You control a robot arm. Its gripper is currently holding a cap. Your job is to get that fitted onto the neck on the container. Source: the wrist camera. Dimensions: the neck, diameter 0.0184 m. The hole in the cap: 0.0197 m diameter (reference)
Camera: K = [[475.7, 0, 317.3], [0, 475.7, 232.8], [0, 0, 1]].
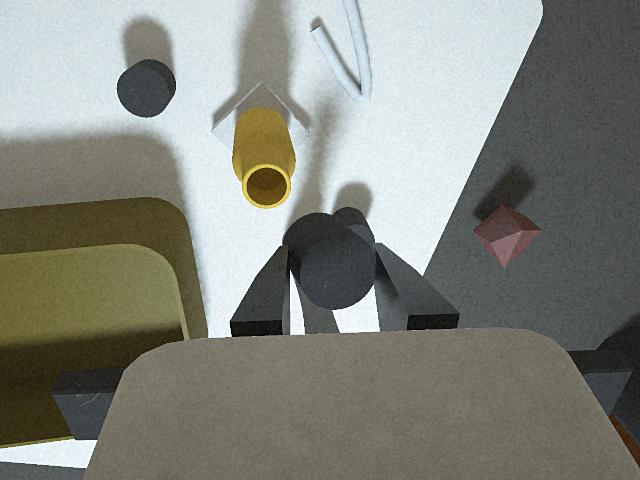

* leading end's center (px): (316, 246)
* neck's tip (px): (266, 186)
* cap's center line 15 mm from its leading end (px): (330, 261)
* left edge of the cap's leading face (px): (282, 254)
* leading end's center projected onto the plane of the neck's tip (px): (305, 203)
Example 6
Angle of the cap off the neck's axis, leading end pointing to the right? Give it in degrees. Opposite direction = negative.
-10
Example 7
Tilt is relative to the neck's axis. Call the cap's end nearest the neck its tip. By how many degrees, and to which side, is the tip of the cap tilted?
10° to the left
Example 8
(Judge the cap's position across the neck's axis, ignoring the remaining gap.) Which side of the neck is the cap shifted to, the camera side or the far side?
The far side, 9.6 mm.
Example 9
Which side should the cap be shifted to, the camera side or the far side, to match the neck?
The camera side, 9.6 mm.
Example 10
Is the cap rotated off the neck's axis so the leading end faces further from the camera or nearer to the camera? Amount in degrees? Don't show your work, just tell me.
9° further
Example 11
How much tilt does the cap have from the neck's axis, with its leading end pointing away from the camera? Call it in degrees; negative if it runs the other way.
9
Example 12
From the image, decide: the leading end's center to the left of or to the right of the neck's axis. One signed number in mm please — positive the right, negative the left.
13.2
